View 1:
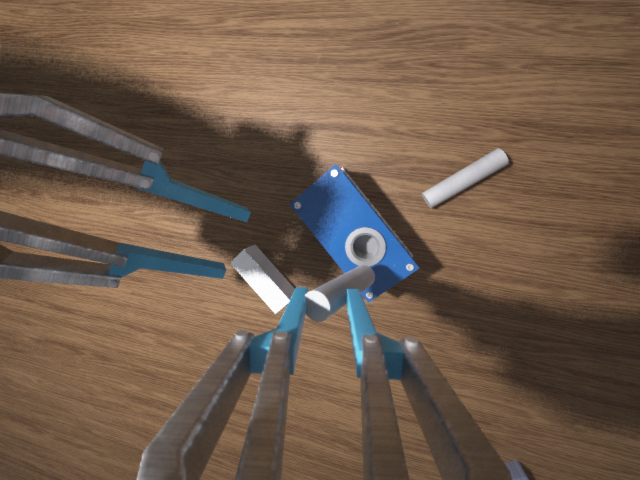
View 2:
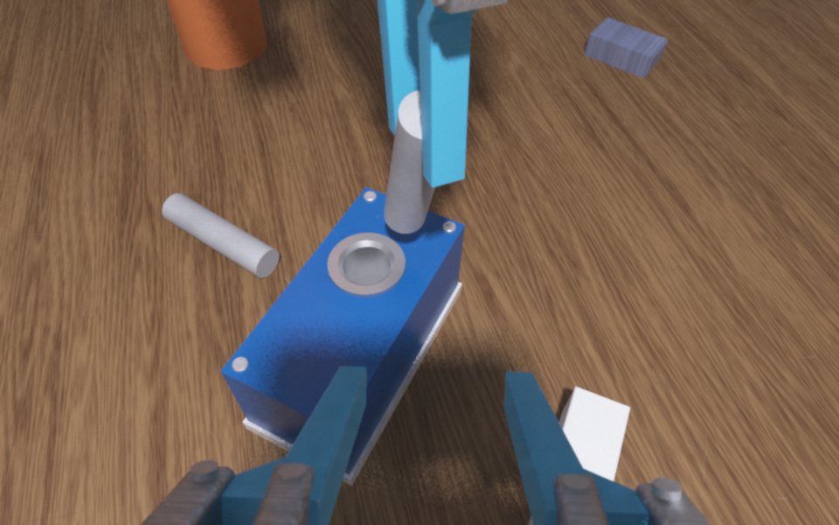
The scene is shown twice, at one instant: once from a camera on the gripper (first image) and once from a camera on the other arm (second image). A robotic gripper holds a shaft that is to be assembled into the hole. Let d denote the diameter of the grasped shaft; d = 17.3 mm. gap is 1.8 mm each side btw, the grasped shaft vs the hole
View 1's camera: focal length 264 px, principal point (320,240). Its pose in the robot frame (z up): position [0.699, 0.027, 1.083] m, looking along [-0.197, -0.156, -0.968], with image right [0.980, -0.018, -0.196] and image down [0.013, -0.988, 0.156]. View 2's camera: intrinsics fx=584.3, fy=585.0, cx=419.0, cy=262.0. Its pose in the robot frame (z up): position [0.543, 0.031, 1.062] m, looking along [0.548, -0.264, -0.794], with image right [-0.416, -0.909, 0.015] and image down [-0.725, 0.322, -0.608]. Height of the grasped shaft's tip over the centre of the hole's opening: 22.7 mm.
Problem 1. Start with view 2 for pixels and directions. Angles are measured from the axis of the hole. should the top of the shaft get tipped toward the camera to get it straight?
no
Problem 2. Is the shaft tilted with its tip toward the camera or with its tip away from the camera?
It's tilted 18° with its tip away from the camera.
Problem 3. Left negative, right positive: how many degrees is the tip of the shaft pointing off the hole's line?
-5°
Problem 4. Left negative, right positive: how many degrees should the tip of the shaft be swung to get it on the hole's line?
5°
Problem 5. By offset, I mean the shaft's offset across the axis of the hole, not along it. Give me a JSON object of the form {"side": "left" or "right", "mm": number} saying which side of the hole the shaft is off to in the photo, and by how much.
{"side": "right", "mm": 17.2}
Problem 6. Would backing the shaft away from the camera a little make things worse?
Yes
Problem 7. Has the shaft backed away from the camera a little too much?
Yes
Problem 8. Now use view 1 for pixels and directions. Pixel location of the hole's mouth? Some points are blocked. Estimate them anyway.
(365,247)
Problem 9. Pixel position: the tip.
(364,276)
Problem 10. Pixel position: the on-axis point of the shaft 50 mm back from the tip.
(335,294)
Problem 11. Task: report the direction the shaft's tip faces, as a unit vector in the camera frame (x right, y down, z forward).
[0.50, -0.11, 0.86]
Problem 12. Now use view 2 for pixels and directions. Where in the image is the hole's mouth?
(366,262)
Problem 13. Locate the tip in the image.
(404,214)
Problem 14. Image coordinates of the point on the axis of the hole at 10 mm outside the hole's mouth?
(365,247)
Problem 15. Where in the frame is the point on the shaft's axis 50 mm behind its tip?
(418,153)
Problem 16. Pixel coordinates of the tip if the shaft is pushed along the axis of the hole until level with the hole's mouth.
(405,248)
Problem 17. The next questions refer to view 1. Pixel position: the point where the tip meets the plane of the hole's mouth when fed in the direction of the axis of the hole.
(365,268)
